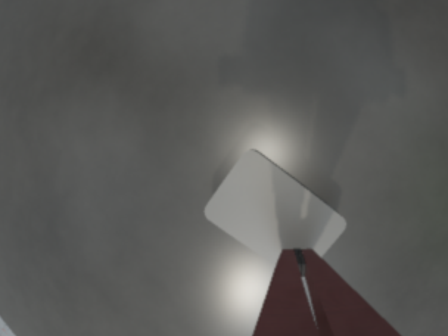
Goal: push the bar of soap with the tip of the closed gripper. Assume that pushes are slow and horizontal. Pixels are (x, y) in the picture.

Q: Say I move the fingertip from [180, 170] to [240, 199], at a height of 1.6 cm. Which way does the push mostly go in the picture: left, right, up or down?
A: right

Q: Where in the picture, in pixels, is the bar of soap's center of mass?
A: [275, 213]

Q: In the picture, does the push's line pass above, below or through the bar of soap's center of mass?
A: Through it

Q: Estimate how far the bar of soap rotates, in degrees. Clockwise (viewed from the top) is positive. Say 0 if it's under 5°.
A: 0
